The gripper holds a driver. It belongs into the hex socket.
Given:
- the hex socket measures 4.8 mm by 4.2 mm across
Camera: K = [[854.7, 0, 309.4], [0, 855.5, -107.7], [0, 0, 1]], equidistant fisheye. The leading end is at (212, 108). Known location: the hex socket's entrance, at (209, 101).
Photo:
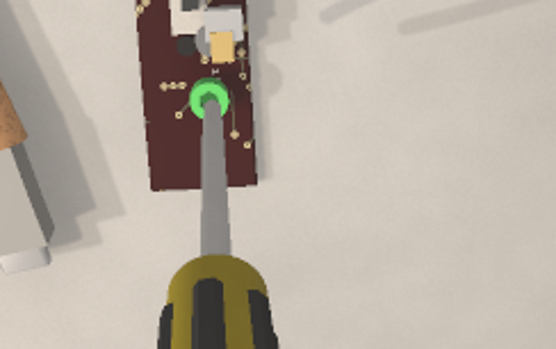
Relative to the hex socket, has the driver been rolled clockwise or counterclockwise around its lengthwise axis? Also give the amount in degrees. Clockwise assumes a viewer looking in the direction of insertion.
Hard to tell from this view: somewhere between 7° clockwise and 26° counterclockwise. I'd look again from closer, or from another side.
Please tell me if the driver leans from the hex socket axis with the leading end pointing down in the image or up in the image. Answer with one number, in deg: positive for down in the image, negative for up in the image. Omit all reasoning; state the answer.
0
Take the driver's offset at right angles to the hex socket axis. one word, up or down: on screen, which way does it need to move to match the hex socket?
down
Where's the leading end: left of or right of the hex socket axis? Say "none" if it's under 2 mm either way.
none
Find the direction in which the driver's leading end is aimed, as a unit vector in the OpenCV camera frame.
[-0.12, -0.02, 0.99]
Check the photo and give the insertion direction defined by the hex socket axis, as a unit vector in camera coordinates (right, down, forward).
[-0.12, -0.02, 0.99]
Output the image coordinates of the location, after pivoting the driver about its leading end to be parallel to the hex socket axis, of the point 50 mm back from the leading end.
(214, 196)
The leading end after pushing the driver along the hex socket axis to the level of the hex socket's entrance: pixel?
(211, 83)
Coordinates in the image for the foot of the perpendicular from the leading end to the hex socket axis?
(209, 128)
